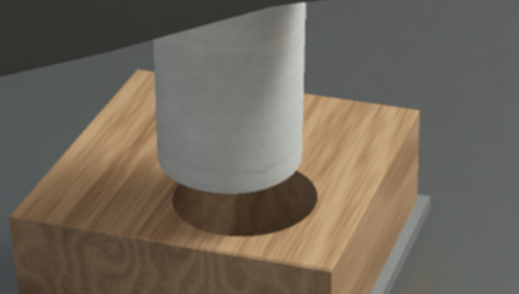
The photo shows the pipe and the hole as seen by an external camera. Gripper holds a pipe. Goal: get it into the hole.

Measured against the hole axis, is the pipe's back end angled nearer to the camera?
yes

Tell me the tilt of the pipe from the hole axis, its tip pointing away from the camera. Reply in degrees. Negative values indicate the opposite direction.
2

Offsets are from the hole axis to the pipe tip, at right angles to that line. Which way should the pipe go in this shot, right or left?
It should go right.

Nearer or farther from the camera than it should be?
nearer

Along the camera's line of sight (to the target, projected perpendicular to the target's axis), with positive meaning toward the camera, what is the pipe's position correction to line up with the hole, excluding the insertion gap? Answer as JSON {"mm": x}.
{"mm": -2.0}

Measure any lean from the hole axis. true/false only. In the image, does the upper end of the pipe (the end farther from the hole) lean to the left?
false

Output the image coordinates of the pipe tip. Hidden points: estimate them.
(229,154)

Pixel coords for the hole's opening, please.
(245,197)

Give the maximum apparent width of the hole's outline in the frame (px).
145

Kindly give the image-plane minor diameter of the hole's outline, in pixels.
76

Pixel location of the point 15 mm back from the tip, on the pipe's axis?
(229,88)

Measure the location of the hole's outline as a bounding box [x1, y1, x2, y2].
[172, 160, 317, 236]

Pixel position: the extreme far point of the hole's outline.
(243,160)

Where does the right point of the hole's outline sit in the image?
(317,194)

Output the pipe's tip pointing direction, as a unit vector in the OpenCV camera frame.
[-0.03, 0.81, 0.59]

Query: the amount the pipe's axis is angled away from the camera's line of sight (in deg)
58

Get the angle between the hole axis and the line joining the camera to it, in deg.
58

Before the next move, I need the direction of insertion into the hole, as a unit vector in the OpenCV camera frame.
[0.00, 0.83, 0.56]

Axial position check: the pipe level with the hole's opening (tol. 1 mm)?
no

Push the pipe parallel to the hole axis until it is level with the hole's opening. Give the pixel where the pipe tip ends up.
(231,203)

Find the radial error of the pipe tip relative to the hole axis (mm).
3.4
